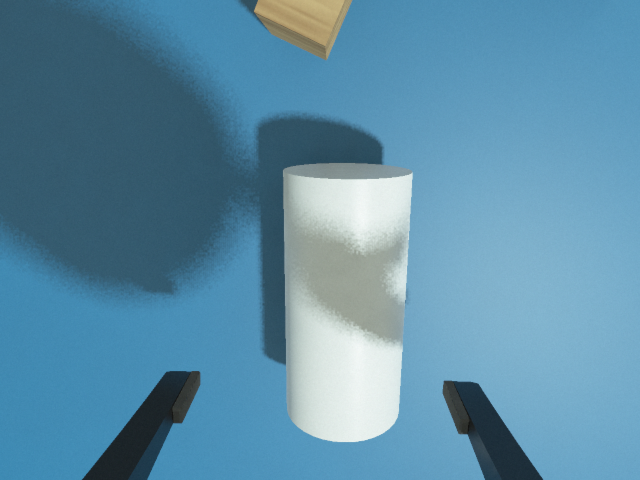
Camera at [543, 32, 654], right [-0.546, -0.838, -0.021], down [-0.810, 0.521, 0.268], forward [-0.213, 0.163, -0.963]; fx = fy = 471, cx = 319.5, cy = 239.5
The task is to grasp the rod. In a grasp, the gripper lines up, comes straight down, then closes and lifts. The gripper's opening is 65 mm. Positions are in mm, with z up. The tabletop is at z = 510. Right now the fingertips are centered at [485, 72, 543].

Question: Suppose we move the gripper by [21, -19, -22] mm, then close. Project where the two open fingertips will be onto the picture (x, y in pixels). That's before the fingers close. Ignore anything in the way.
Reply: [230, 254] and [448, 261]

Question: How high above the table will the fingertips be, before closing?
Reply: 10 mm

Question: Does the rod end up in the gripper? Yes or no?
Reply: Yes
